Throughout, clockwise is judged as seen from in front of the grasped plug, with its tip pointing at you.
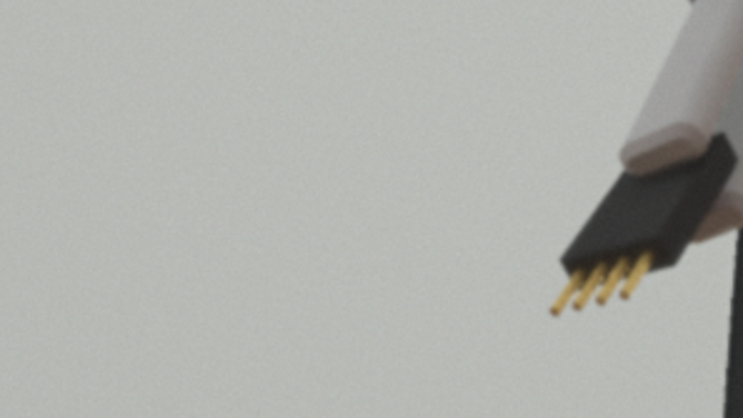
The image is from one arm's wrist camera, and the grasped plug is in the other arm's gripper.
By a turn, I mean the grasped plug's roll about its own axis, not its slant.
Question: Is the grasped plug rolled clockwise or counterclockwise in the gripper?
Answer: Clockwise
